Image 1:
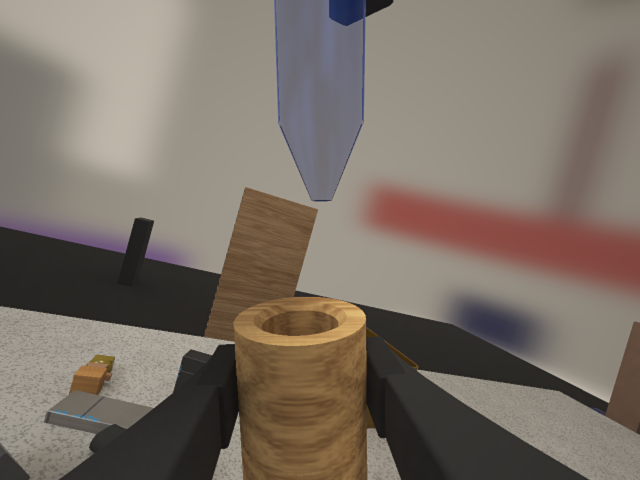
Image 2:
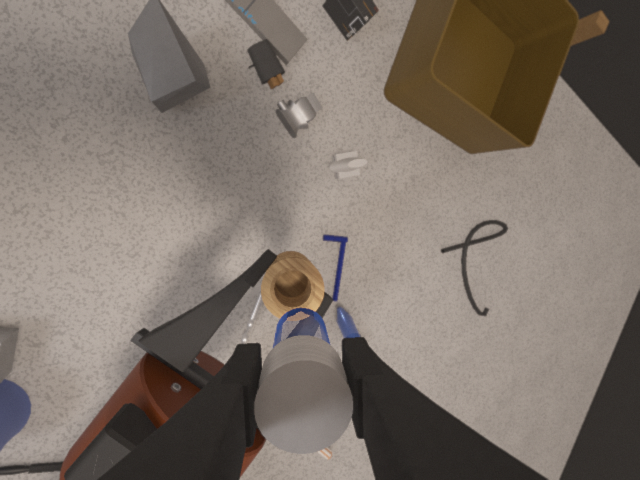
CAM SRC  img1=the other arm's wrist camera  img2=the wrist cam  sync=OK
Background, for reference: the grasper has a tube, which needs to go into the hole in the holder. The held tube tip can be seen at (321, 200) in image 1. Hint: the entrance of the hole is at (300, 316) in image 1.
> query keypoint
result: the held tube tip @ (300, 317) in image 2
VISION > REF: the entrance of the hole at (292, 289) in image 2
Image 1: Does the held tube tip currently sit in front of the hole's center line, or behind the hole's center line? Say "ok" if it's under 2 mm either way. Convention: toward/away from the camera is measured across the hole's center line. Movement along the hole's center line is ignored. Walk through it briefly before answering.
Leading end at (321, 200), hole at (300, 316)
Gap along the axis ≈ 29.3 mm
Pushed straight in, it lands at (324, 320)
Its miss has a component of 5.0 px toward the viewer
Scale that way ≈ 1.47 px/mm
Offset = 5.0 / 1.47 = 3.4 mm
Answer: in front

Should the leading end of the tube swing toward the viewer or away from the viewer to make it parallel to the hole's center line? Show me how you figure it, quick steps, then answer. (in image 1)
If it were straight, the tube would be seen about 90° from end-on
It's seen about 86° from end-on
Its tail end leans 90 - 86 = 4° toward the viewer, so its leading end points away from the viewer
Answer: toward
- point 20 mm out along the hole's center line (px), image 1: (297, 239)
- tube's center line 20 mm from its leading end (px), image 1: (320, 110)
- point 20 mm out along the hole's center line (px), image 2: (294, 297)
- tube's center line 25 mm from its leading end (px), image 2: (301, 341)
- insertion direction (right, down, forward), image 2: [-0.09, -0.03, 1.00]
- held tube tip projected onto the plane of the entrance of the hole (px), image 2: (297, 301)
